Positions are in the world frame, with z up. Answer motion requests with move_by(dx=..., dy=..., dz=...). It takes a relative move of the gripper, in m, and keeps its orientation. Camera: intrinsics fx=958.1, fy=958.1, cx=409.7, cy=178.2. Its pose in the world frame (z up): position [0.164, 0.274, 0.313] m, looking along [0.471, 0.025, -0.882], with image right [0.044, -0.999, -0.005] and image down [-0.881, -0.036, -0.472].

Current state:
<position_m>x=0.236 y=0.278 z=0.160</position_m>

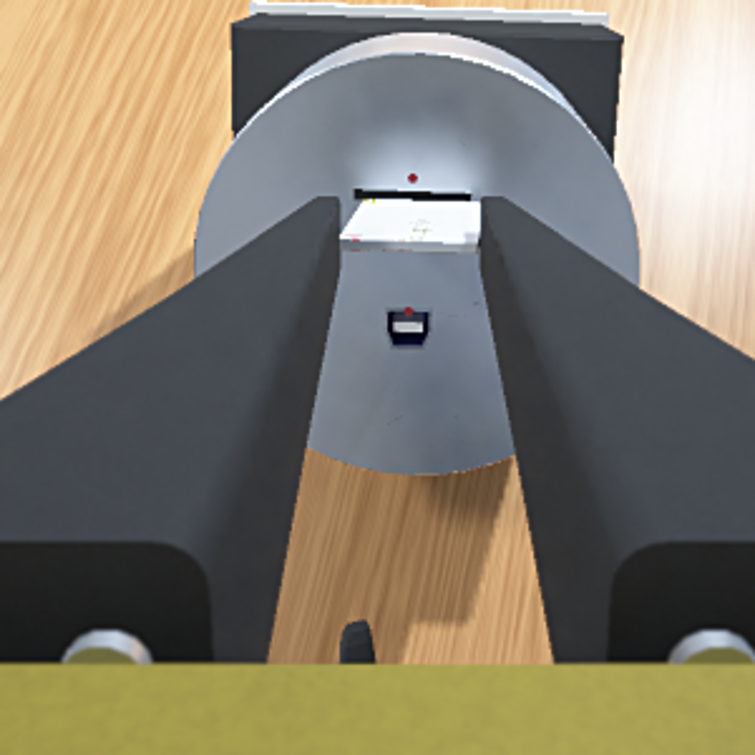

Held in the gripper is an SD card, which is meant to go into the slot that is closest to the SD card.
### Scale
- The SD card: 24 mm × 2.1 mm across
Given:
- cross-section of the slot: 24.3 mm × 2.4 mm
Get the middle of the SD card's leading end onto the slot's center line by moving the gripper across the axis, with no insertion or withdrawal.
move_by(dx=0.001, dy=0.002, dz=0.001)

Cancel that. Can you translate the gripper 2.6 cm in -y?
move_by(dx=0.000, dy=-0.026, dz=0.000)
